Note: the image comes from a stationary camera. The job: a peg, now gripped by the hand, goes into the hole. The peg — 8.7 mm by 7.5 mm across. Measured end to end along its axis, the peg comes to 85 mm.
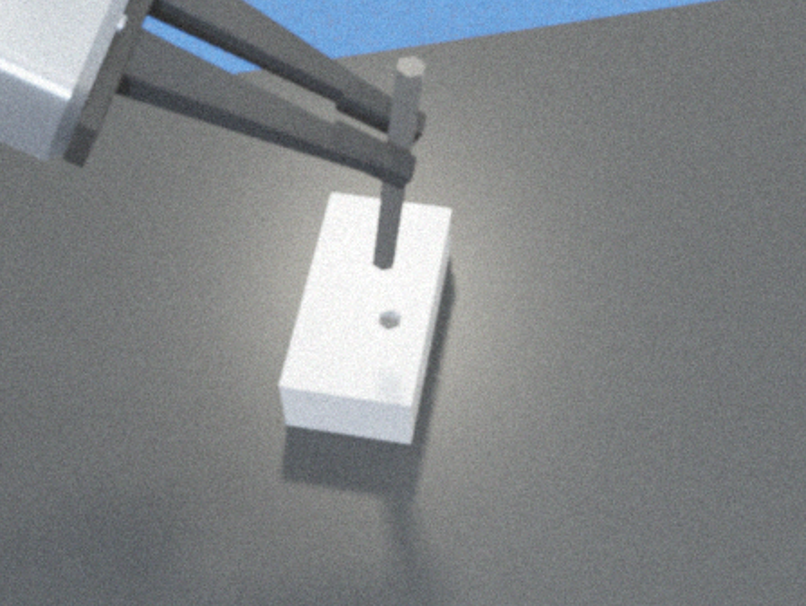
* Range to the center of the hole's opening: 44.3 cm
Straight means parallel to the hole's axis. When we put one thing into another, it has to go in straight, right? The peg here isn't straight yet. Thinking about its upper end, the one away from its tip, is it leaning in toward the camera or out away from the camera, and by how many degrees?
Out away from the camera, 2 degrees.
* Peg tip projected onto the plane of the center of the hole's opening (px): (385, 316)
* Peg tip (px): (383, 261)
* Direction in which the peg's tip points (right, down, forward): [-0.08, 0.56, 0.83]
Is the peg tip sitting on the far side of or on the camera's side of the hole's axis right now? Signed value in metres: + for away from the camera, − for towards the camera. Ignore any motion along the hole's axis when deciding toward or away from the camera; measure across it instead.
0.0012
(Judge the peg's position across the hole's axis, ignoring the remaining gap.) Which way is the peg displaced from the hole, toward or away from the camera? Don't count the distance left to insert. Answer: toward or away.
away
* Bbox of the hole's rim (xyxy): [377, 309, 402, 329]
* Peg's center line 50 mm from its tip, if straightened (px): (380, 161)
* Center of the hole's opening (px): (389, 319)
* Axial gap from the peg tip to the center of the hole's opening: 0.0325 m
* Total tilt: 7°
